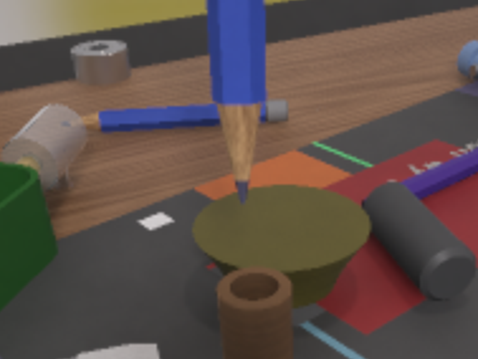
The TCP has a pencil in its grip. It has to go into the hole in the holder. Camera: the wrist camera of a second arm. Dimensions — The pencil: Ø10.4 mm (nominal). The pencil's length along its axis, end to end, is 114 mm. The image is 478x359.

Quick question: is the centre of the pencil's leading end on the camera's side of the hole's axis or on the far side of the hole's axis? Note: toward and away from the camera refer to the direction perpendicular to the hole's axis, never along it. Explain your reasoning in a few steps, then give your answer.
Lower end at (242, 203), hole at (254, 286)
Gap along the axis ≈ 23.8 mm
Pushed straight in, it lands at (248, 298)
Its miss has a component of 11.5 px towards the camera
Scale that way ≈ 2.42 px/mm
Offset = 11.5 / 2.42 = 4.8 mm
So: Camera's side
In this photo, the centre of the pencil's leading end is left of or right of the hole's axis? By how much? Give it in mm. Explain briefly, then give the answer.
Lower end at (242, 203), hole at (254, 286)
Gap along the axis ≈ 23.8 mm
Pushed straight in, it lands at (248, 298)
Its miss has a component of 6.5 px left
Scale that way ≈ 4.29 px/mm
Offset = 6.5 / 4.29 = 1.5 mm
So: Left, 1.5 mm
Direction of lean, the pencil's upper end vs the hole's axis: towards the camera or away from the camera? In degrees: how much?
Away, 9°
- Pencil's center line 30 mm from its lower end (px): (236, 41)
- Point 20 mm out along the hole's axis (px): (250, 208)
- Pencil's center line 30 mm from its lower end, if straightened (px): (233, 46)
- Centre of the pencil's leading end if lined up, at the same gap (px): (249, 192)
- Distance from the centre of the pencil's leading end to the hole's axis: 5.0 mm
